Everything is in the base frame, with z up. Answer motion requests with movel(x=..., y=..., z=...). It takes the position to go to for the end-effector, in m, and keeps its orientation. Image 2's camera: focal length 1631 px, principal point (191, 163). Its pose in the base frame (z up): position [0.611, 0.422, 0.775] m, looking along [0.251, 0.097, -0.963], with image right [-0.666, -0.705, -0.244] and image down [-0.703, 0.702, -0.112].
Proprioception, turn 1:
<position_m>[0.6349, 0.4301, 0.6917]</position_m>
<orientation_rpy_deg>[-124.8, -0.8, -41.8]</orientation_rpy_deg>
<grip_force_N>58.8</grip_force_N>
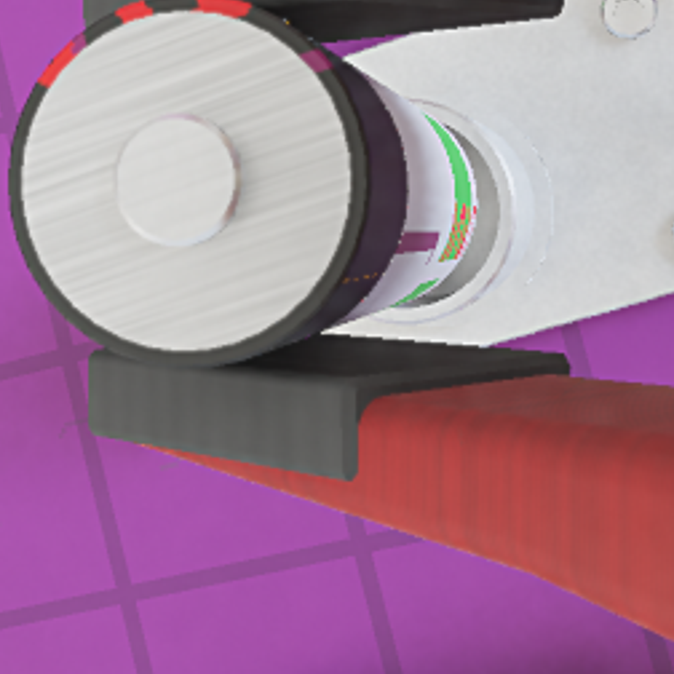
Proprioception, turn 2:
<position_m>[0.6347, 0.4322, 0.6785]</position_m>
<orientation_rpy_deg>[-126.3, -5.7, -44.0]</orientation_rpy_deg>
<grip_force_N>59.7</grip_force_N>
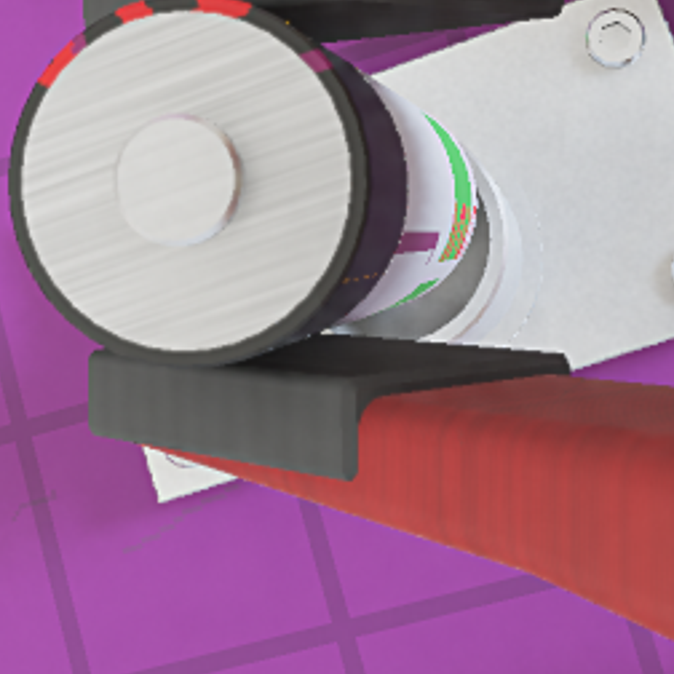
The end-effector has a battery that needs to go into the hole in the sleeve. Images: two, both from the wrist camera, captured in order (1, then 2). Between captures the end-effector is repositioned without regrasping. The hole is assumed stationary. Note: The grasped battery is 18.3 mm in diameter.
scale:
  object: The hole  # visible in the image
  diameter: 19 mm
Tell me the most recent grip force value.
59.7 N
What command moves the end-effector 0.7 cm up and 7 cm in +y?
movel(x=0.6347, y=0.5022, z=0.6855)
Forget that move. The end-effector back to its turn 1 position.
movel(x=0.6349, y=0.4301, z=0.6917)
